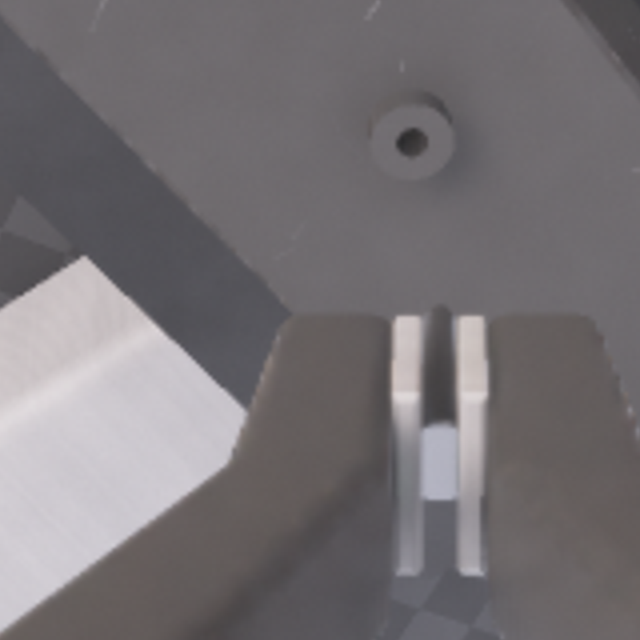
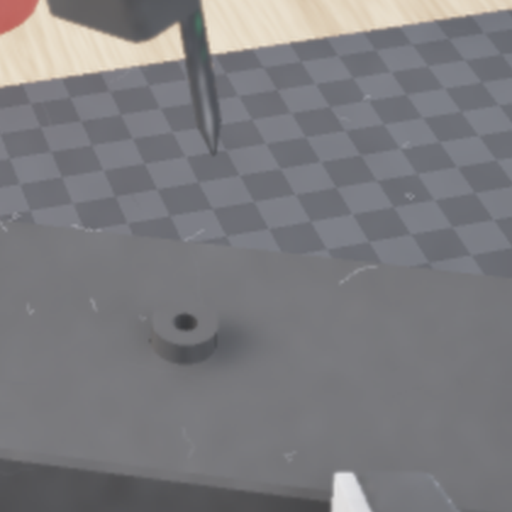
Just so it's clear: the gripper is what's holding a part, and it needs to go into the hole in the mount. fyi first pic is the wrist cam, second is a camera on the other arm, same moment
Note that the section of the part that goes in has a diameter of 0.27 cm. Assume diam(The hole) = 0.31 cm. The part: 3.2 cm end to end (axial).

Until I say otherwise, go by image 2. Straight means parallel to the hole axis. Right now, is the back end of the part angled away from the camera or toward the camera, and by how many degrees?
Away from the camera, 3.4 degrees
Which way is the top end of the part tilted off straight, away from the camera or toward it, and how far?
Away from the camera, 3.4 degrees
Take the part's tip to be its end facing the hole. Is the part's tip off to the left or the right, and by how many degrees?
The right, 12.6°
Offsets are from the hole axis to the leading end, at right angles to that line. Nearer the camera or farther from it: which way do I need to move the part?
Farther from it.
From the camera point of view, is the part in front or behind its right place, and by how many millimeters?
In front, 1.4 mm
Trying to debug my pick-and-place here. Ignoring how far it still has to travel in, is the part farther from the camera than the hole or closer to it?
Closer
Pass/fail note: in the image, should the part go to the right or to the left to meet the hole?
To the left
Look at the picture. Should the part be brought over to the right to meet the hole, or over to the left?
left
